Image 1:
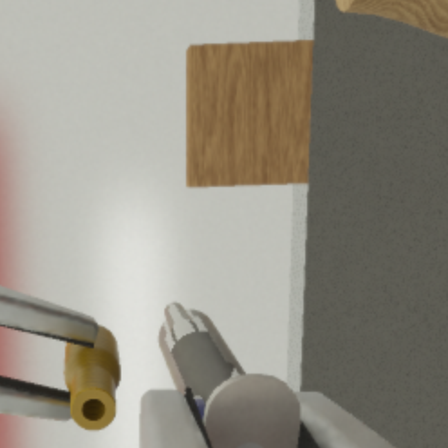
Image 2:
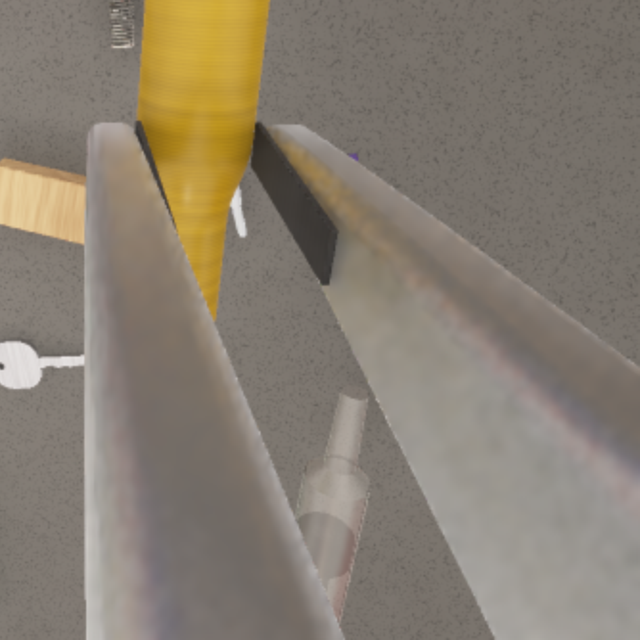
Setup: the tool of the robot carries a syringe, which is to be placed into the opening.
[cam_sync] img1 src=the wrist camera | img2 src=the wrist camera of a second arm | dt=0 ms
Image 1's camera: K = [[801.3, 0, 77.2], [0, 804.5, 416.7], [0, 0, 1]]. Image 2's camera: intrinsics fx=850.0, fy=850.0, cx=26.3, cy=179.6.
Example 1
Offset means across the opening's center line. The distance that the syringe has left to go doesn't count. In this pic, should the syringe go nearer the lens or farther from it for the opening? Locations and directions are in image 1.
Farther
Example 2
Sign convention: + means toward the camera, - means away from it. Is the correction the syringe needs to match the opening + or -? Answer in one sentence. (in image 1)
The correction is -.
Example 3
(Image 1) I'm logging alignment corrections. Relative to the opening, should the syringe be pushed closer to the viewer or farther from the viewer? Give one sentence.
It should be pushed farther from the viewer.
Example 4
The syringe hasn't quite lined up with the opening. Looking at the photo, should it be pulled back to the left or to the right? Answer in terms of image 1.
It should be pulled back to the left.
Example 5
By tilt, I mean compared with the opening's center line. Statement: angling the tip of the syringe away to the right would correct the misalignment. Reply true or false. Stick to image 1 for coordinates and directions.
true
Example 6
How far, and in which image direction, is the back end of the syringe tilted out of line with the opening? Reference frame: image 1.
2° to the right
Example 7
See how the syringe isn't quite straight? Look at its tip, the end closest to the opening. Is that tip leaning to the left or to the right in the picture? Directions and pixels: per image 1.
Left
